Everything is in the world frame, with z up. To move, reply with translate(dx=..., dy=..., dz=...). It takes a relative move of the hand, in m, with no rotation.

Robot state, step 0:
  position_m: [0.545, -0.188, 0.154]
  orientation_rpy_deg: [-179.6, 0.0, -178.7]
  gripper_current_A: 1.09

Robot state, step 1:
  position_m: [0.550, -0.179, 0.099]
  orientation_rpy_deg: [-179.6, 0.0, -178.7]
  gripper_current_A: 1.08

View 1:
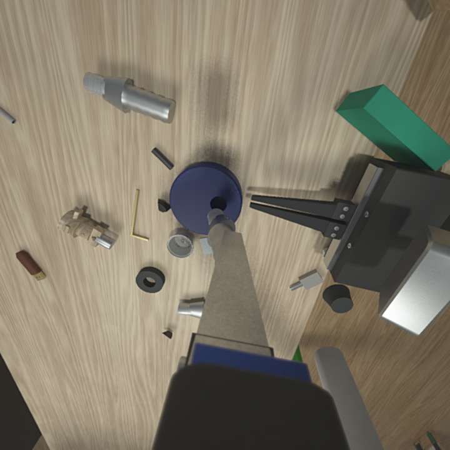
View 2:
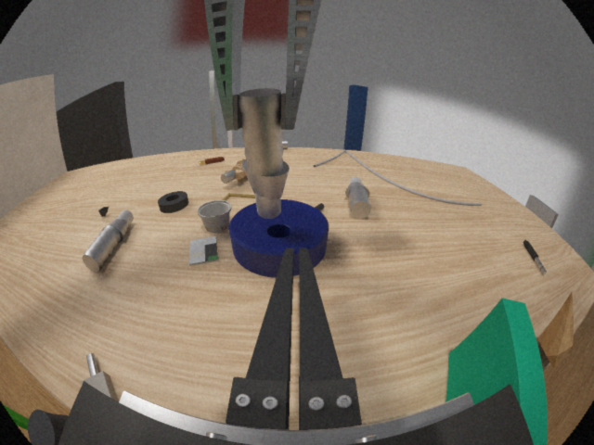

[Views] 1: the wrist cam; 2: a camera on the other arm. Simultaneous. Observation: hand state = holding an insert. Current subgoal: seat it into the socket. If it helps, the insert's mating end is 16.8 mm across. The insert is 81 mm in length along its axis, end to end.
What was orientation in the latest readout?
[-179.6, 0.0, -178.7]
